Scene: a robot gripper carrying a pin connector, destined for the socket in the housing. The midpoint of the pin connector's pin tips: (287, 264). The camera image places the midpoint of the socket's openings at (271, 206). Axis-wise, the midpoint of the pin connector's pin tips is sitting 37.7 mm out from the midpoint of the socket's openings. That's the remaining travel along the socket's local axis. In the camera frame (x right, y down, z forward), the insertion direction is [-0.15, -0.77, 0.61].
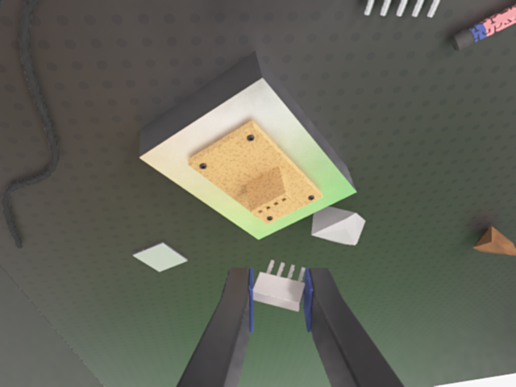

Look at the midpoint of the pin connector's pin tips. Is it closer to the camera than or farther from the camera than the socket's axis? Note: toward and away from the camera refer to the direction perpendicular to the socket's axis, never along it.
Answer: Closer
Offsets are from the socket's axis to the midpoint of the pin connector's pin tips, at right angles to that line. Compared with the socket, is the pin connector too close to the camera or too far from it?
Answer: Too close
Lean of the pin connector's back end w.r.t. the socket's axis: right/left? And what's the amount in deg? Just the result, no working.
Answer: 22.8° left
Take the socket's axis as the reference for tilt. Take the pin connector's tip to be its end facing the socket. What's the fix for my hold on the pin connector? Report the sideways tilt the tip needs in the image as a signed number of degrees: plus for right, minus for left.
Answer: -22.8°
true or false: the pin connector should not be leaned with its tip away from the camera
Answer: true
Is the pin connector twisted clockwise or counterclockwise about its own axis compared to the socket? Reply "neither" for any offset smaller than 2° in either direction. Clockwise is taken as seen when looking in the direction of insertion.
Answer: Clockwise
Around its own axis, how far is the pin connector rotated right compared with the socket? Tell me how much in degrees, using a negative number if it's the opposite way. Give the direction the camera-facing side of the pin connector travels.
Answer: 33.2
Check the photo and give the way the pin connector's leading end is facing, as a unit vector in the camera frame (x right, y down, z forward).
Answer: [0.30, -0.56, 0.77]
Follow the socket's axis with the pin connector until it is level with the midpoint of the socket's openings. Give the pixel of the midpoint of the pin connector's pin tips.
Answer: (274, 203)
